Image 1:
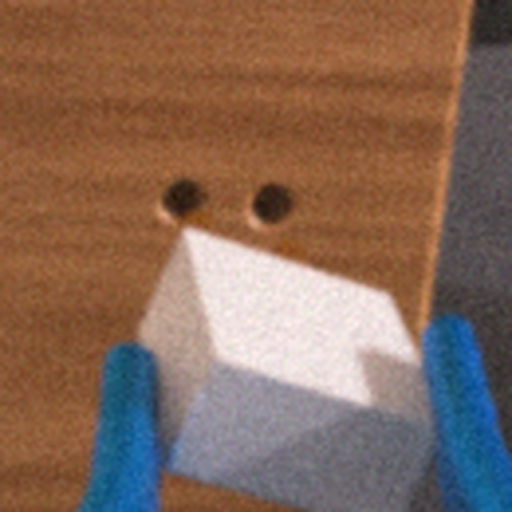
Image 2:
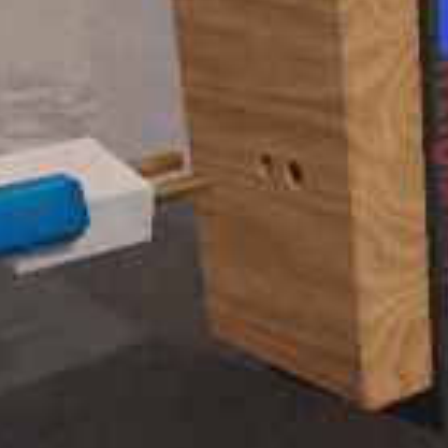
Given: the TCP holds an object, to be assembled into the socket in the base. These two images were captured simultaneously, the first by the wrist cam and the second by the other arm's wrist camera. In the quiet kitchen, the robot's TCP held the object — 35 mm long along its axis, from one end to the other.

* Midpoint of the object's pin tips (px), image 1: x=242, y=244
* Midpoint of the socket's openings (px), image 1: x=227, y=205
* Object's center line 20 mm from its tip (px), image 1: x=276, y=349
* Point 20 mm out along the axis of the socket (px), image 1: x=242, y=298
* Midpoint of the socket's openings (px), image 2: x=280, y=171
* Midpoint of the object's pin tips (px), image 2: x=193, y=170
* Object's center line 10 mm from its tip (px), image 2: x=140, y=183
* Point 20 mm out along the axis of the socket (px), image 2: x=177, y=195
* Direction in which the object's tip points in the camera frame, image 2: [0.69, -0.30, 0.66]
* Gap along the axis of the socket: 16.6 mm
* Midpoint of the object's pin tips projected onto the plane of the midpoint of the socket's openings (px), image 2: x=278, y=151
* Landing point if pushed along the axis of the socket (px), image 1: x=230, y=170
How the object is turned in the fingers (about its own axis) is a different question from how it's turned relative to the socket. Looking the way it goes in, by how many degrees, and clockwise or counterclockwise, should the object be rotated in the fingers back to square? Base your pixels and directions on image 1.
It should be rotated 27° counterclockwise back to square.
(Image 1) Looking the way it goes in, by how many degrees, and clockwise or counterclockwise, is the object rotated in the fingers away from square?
It's rotated 27° clockwise away from square.
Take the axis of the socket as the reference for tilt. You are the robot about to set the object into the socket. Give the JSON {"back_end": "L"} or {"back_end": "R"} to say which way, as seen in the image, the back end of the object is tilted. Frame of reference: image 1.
{"back_end": "R"}
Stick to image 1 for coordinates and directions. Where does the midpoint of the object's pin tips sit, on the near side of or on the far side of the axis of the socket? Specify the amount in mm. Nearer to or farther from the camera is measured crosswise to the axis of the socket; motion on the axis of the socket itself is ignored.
Near side, 3.3 mm
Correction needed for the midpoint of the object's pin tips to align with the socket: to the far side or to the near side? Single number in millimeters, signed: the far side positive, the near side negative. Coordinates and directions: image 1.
3.3
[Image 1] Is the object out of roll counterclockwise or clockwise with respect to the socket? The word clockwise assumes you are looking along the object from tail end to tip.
Clockwise
